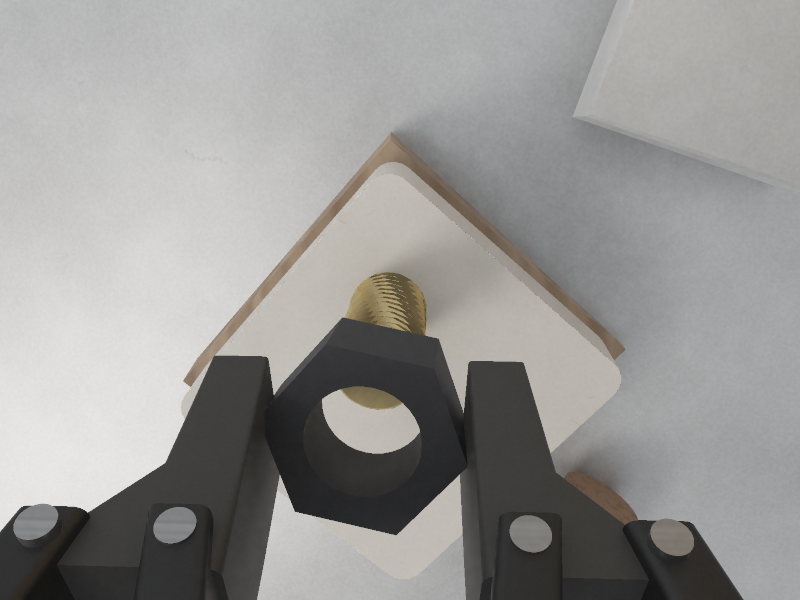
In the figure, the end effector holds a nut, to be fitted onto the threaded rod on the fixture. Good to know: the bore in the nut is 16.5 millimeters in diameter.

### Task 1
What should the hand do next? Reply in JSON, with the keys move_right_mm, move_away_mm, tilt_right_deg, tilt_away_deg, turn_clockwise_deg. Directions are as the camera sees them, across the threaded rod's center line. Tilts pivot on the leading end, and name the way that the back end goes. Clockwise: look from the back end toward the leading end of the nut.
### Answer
{"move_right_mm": -0.3, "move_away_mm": -1.4, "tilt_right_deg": 4, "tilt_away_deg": 3, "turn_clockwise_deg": 0}
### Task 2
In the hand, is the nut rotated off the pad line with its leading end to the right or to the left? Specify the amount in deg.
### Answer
4.4° right
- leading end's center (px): (374,404)
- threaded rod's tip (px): (378,369)
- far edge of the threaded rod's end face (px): (372,407)
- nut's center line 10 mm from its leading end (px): (365,431)
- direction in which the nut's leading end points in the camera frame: [0.09, -0.25, 0.96]
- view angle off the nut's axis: 23.6°
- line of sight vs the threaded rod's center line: 24.0°
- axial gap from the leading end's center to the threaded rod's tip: 10.4 mm
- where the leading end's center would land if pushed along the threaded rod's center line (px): (379,377)
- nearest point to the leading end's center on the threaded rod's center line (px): (373,396)
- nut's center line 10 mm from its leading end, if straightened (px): (369,436)
